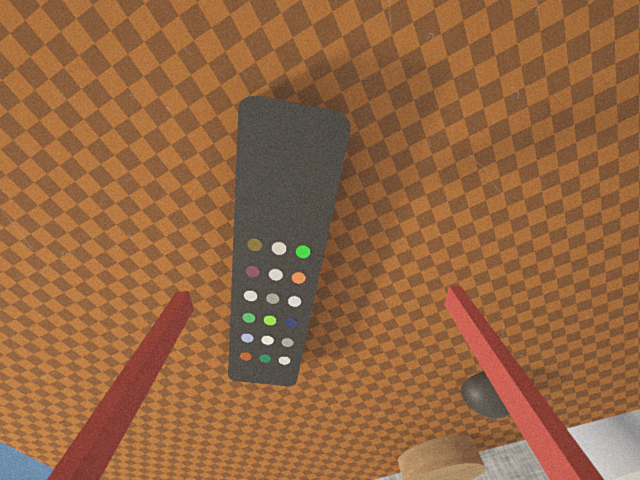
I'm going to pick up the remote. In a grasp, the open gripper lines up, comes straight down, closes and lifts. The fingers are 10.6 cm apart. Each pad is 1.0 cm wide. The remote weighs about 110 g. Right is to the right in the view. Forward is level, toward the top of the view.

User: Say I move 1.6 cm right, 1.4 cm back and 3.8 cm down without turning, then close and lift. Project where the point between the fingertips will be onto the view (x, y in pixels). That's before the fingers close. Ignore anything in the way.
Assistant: (347, 271)

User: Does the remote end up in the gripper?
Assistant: No.

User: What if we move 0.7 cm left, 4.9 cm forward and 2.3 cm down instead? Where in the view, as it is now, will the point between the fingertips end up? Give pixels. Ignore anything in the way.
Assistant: (301, 166)

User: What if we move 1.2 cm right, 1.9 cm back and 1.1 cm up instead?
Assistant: (348, 348)
